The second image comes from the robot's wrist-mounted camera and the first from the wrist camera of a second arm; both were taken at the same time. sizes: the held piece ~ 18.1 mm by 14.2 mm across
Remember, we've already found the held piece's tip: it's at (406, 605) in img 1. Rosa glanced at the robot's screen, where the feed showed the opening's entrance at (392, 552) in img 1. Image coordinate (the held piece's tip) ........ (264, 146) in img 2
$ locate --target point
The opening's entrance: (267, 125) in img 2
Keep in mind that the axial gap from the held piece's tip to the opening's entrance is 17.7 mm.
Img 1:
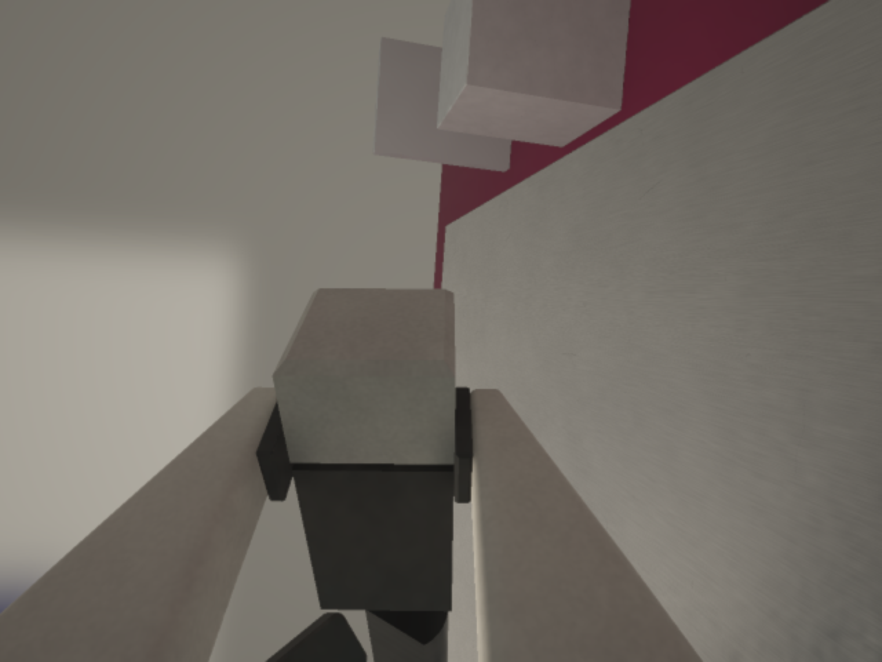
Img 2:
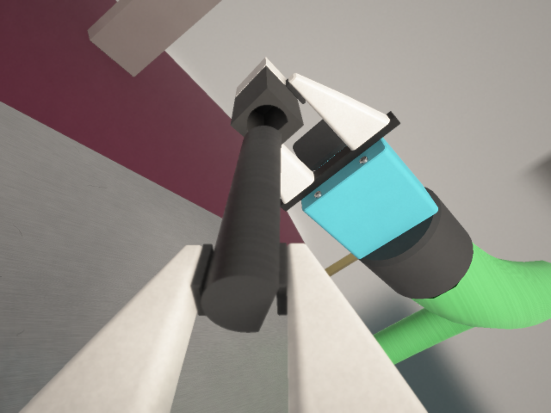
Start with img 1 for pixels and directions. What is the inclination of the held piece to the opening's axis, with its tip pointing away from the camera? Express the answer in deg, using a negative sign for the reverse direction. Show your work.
Tip at (406, 605)
20 mm back along its center line: (410, 646)
If it were straight, that would be at (409, 654)
The difference has a component of 7.6 px farther from the camera
At about 4.35 px/mm, that's 7.6 / 4.35 = 1.7 mm
Its rear end leans asin(1.7 / 20) = 5° that way, so its tip points closer to the camera
=> -5
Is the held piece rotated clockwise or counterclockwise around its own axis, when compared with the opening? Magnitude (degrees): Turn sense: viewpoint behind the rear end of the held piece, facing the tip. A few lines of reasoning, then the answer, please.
Across its tip, its midline runs from (372, 585) to (443, 626)
Matched to the opening, that would run from (365, 604) to (448, 605)
So it's rolled about 29° counterclockwise
=> counterclockwise, 29°
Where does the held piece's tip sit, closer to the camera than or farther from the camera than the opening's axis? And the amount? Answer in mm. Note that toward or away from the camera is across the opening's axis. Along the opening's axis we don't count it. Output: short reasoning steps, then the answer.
Img 1: tip at (406, 605), opening at (392, 552)
Img 2: tip at (264, 146), opening at (267, 125)
Let g be the gap along the axis, d the offset away from img 1's camera, and s the offset to the right in img 1
s ≈ 2.3 mm
In img 1 it looks 10.8 mm out along the axis: 0.59 g - 0.81 d + 0.01 s = 10.8
In img 2 it looks -1.6 mm across the axis (right is positive): -0.57 d - 0.82 s = -1.6
Solving: g = 17.6 mm, d = -0.5 mm
=> closer, 0.5 mm
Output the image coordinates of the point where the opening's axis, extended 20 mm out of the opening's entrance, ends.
(396, 610)
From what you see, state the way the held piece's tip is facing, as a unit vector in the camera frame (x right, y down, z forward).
[0.00, -0.81, -0.59]
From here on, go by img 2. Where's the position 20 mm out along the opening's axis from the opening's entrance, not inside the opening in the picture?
(268, 145)
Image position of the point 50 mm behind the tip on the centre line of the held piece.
(255, 218)
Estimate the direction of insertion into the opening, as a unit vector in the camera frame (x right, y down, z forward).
[-0.04, -0.61, 0.79]
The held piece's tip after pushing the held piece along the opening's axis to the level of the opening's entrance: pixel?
(263, 128)
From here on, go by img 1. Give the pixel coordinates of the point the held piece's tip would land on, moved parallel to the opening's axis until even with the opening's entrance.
(403, 553)
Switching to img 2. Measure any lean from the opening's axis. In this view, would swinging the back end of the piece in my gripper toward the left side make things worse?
Yes
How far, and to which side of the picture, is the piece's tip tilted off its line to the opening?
3° to the right
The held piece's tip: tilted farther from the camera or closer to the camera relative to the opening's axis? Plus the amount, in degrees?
farther, 4°
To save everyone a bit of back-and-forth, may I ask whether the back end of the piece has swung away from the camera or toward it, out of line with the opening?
Toward
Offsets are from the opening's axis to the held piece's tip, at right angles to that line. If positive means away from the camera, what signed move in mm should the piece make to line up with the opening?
-1.6 mm
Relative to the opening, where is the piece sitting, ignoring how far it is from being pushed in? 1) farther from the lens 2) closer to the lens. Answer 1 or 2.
1
